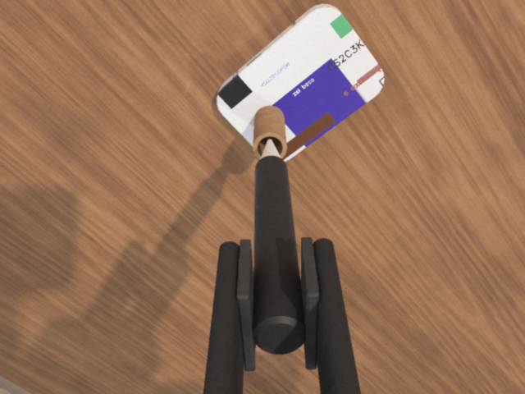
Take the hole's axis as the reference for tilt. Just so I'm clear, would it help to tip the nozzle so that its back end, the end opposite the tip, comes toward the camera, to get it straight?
No
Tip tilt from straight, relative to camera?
2° away from the camera.
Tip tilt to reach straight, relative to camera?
2° toward the camera.
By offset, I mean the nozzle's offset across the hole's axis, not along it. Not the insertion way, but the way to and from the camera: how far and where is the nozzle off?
4.1 mm too close to the camera
